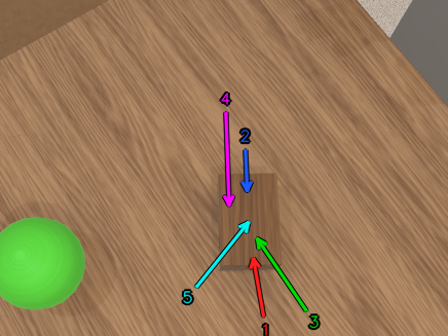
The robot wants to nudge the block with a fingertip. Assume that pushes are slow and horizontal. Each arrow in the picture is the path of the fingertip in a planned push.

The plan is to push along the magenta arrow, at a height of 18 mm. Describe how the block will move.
It slides, and turns counterclockwise by about 20° (seen from above).
